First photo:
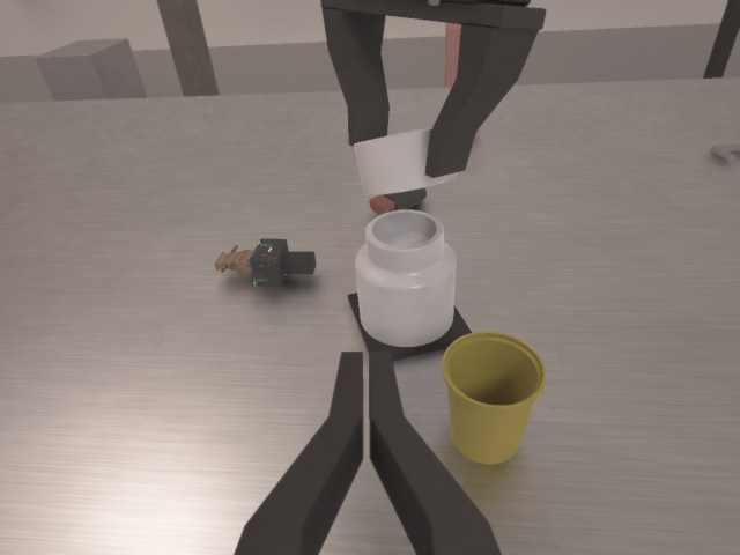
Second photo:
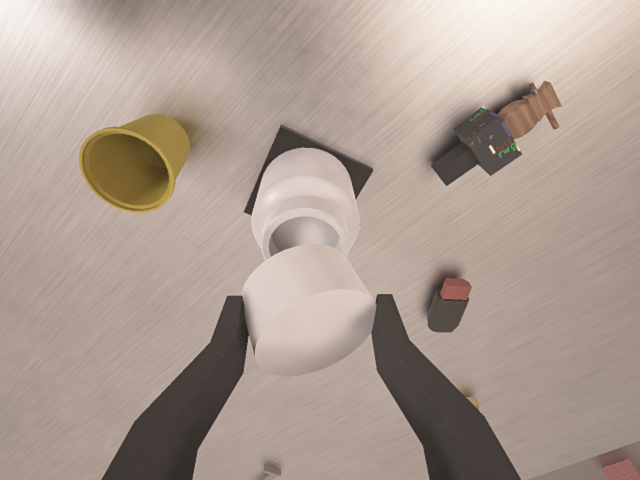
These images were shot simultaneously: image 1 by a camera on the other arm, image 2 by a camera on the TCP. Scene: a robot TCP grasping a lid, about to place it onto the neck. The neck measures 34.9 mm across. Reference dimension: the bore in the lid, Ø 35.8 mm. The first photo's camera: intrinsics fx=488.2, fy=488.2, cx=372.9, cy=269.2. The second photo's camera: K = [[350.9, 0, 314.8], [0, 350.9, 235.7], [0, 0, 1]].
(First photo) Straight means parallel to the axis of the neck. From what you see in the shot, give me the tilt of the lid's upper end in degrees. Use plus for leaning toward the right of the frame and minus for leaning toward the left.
-9°

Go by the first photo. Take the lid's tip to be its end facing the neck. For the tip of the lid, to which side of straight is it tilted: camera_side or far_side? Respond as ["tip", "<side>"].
["tip", "camera_side"]

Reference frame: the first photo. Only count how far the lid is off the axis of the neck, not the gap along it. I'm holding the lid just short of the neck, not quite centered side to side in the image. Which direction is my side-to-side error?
Rightward.
